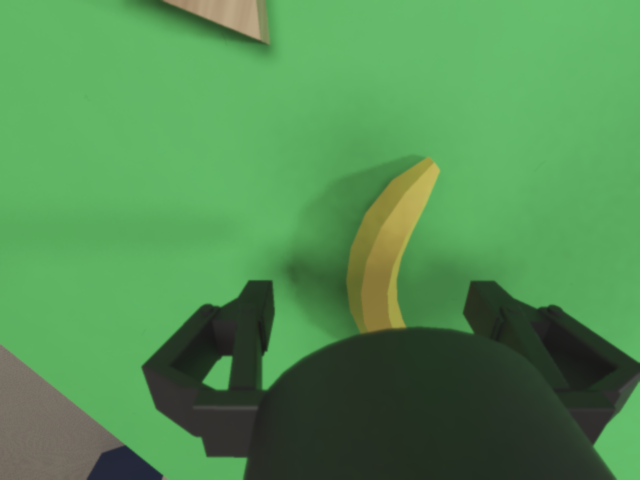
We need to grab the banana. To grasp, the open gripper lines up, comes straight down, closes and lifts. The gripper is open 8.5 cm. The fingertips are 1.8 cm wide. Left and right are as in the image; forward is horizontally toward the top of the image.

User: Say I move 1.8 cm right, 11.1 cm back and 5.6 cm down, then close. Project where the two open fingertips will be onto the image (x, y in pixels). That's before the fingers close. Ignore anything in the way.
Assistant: (317, 372) and (431, 373)

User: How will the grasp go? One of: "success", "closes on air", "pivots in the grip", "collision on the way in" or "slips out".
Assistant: closes on air
